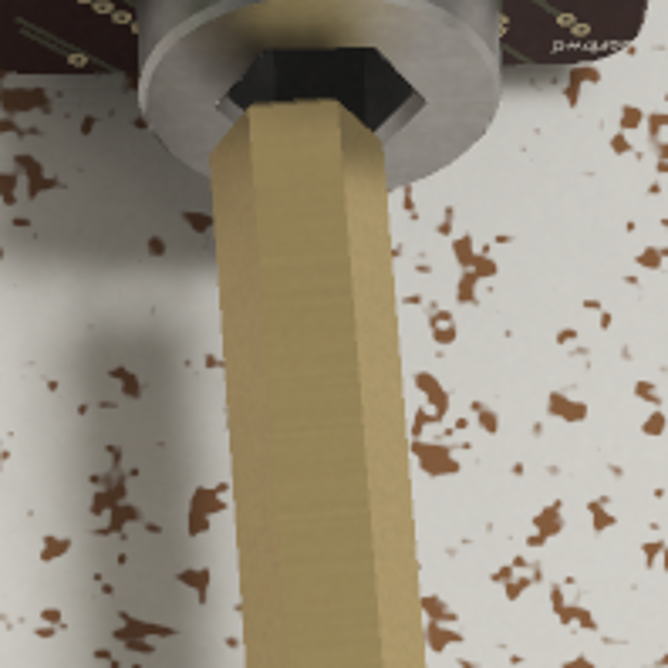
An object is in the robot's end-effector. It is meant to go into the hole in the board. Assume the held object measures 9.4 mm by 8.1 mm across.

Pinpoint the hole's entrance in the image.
(321, 104)
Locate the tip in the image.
(295, 138)
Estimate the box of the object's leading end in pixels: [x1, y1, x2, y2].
[224, 98, 365, 176]
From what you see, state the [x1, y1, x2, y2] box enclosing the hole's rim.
[232, 54, 409, 151]
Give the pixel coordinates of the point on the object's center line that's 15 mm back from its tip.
(315, 399)
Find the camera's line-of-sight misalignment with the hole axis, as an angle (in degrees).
57.7
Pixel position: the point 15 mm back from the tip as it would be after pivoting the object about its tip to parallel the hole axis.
(303, 400)
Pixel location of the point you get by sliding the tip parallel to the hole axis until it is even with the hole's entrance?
(294, 104)
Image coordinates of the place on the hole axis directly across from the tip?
(322, 138)
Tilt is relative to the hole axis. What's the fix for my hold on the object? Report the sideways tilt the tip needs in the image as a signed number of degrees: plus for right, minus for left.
2.4°
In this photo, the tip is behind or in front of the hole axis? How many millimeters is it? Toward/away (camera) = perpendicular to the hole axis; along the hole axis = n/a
0 mm
